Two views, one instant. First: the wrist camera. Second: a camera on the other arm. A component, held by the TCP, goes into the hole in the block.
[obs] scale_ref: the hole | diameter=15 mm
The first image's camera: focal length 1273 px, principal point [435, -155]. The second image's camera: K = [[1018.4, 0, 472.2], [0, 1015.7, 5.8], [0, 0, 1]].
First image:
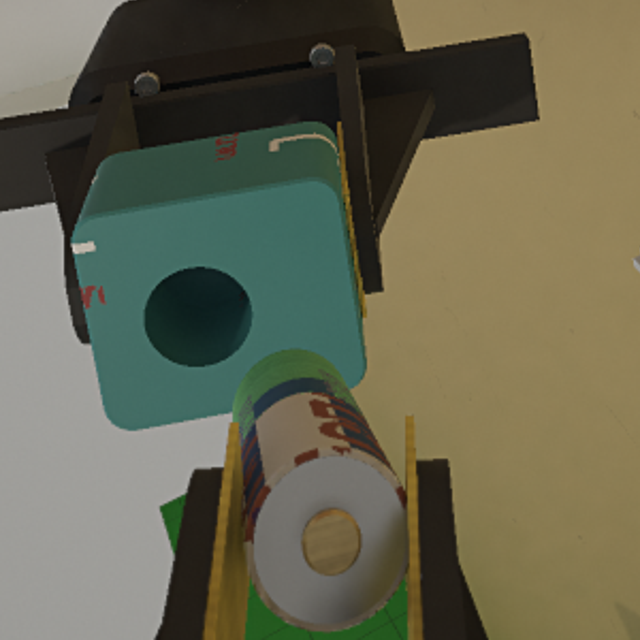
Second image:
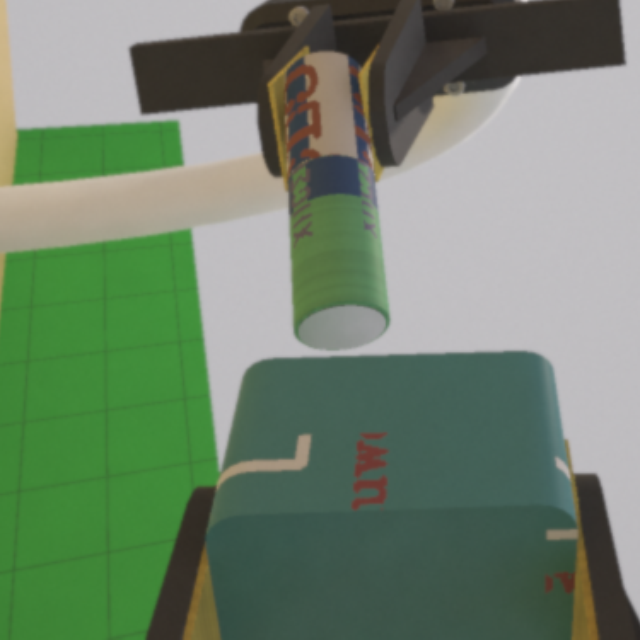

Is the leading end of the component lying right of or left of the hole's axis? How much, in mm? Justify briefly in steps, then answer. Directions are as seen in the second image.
Tip at [342, 328], hole at [430, 457]
Gap along the axis ≈ 24.8 mm
Pushed straight in, it lands at [326, 466]
Its miss has a component of 103.4 px left
Scale that way ≈ 8.0 px/mm
Offset = 103.4 / 8.0 = 12.9 mm
Final answer: left, 12.9 mm
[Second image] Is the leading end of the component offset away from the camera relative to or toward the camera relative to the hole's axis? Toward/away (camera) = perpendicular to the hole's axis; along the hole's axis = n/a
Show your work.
The second image: tip at [342, 328], hole at [430, 457]
The first image: tip at [291, 410], hole at [198, 317]
Let g be the gap along the axis, d the offset away from the second image's camera, and s the offset to the right in the second image
s ≈ -12.9 mm
In the second image it looks 17.6 mm out along the axis: 0.75 g - 0.66 d - 0.04 s = 17.6
In the first image it looks 9.5 mm out along the axis: 0.49 g + 0.81 d + 0.33 s = 9.5
Solving: g = 24.6 mm, d = 2.1 mm
Final answer: away
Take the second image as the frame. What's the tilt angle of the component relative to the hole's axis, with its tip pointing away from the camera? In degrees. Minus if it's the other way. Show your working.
Tip at [342, 328]
50 mm back along its center line: [323, 77]
If it were straight, that would be at [363, 146]
The difference has a component of 76.5 px toward the camera
At about 4.62 px/mm, that's 76.5 / 4.62 = 16.6 mm
Its back end leans asin(16.6 / 50) = 19° that way, so its tip points away from the camera
Final answer: 19
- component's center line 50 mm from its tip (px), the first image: [330, 539]
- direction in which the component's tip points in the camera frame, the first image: [-0.17, 0.21, 0.96]
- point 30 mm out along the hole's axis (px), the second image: [430, 296]
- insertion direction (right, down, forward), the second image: [0.04, 0.41, -0.91]
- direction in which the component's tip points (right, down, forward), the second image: [0.16, 0.69, -0.70]
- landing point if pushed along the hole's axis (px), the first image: [292, 307]
